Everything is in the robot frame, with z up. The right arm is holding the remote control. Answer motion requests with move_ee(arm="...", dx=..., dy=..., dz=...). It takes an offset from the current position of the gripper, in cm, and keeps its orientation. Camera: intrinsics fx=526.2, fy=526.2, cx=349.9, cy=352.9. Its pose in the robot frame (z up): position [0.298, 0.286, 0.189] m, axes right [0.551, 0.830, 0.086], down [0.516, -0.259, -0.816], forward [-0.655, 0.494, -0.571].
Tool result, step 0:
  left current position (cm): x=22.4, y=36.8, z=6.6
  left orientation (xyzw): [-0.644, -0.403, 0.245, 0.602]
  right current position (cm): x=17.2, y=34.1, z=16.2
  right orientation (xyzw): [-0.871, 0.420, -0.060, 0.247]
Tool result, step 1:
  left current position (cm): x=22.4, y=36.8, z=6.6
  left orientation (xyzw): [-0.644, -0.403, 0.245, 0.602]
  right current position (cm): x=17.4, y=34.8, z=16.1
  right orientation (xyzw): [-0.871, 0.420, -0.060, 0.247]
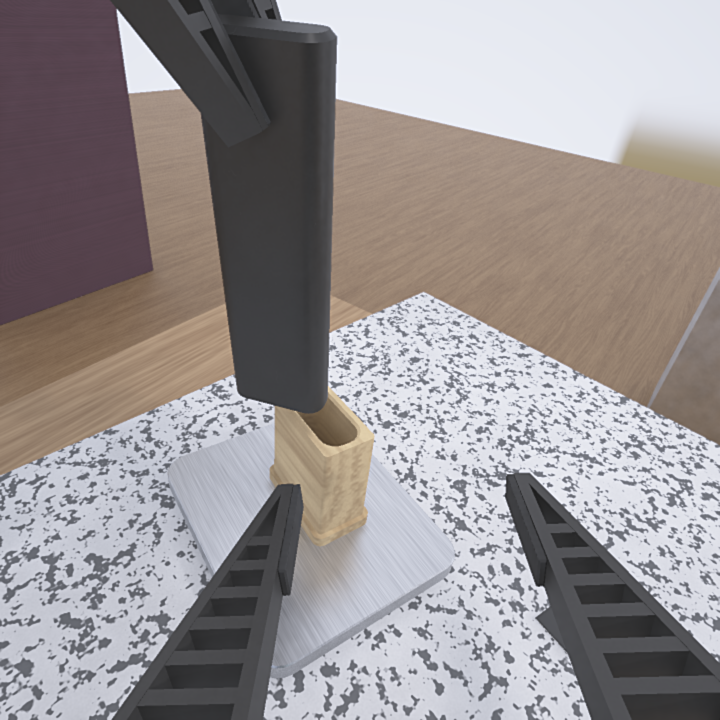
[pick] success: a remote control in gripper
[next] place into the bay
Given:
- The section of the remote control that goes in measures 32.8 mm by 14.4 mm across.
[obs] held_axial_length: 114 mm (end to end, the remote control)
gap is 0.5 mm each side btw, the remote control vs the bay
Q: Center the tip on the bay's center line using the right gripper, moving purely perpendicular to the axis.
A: move_ee(arm="right", dx=0.5, dy=1.5, dz=0.0)
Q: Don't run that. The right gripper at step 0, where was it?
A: x=17.2, y=34.1, z=16.2
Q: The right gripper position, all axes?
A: x=17.4, y=34.8, z=16.1
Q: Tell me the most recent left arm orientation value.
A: [-0.644, -0.403, 0.245, 0.602]
